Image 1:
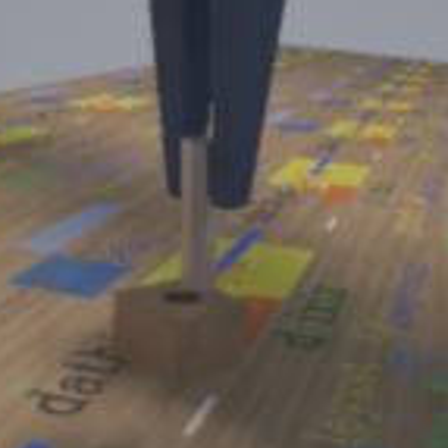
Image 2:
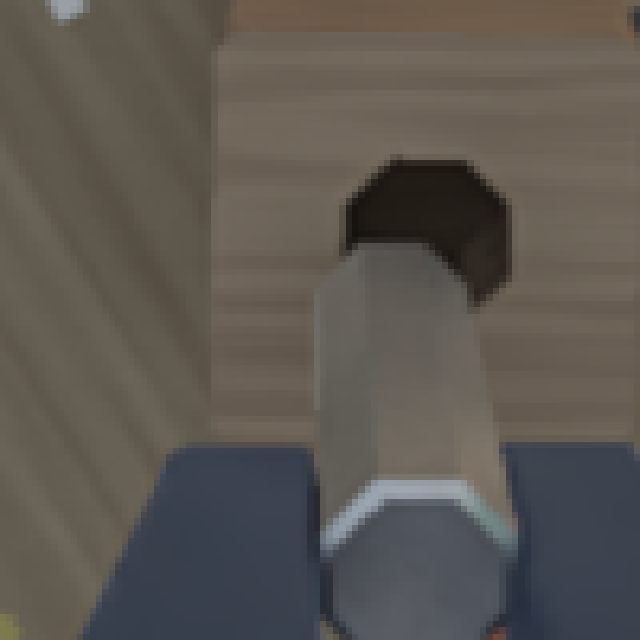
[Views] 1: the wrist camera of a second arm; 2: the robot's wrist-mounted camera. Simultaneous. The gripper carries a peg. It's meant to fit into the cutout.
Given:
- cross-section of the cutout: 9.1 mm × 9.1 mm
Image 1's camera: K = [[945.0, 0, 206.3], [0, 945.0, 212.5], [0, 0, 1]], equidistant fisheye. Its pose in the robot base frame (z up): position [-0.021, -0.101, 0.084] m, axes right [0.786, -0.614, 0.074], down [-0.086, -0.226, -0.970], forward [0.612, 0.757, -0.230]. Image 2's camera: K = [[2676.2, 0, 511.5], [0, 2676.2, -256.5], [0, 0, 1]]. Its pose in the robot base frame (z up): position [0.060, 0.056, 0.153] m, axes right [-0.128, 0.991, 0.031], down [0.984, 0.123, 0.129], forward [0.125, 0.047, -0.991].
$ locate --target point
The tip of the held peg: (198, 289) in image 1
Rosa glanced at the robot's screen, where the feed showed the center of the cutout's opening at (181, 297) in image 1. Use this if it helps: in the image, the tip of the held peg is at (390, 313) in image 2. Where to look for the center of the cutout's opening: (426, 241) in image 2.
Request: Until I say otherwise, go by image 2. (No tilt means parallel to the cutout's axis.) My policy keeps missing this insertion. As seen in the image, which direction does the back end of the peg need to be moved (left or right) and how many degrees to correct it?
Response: Left, 3 degrees

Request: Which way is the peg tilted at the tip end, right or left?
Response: Left

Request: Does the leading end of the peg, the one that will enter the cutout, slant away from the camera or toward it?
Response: away

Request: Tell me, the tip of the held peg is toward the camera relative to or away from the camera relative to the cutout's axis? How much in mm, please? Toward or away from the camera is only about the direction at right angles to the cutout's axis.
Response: Away, 3 mm

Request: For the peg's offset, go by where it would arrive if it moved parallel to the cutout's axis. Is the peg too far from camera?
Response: Yes

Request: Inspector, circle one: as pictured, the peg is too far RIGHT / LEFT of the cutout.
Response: Left

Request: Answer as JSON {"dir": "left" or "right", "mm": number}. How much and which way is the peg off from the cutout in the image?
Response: {"dir": "left", "mm": 2}
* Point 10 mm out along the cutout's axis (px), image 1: (184, 255)
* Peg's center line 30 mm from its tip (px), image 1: (199, 159)
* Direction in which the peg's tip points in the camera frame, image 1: [-0.02, 0.97, 0.22]
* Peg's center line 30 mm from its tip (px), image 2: (413, 533)
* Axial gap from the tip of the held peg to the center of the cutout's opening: 2 mm
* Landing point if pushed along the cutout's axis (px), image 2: (390, 300)
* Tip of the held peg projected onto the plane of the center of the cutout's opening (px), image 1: (197, 297)

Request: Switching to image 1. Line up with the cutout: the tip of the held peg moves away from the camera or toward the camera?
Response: Toward
